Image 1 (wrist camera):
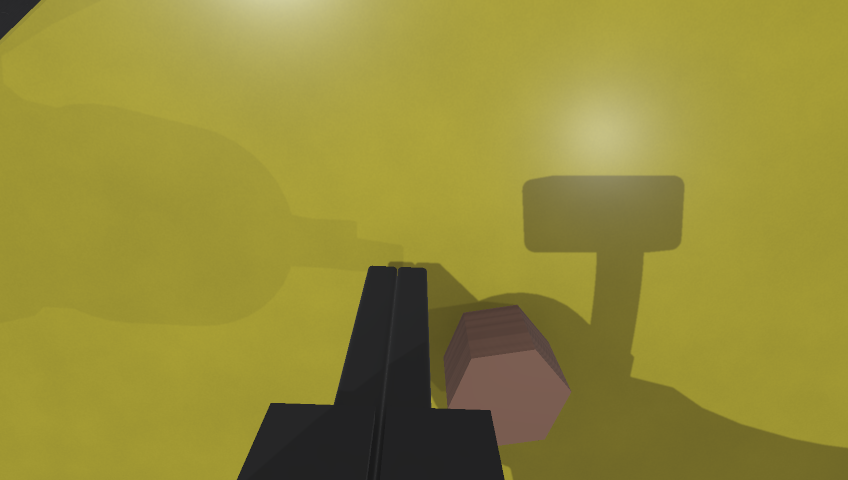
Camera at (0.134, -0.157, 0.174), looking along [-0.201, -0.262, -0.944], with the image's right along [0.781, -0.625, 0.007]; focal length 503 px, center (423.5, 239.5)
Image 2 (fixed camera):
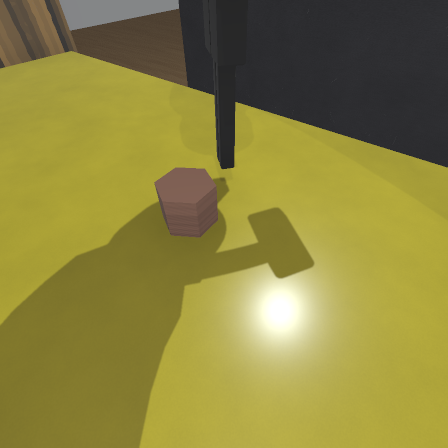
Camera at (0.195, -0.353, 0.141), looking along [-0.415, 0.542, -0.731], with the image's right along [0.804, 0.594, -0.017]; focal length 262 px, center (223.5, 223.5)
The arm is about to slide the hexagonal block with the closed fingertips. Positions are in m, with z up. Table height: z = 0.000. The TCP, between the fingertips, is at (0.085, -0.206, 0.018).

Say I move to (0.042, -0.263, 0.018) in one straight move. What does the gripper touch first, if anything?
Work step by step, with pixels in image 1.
Path of the gripper's tip: (397, 280) to (406, 450)
Height above the table: 0.018 m to 0.018 m
Nothing is in the way.
Answer: Nothing

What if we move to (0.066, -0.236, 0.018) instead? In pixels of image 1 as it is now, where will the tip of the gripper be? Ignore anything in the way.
(410, 370)

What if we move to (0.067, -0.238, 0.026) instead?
(415, 385)
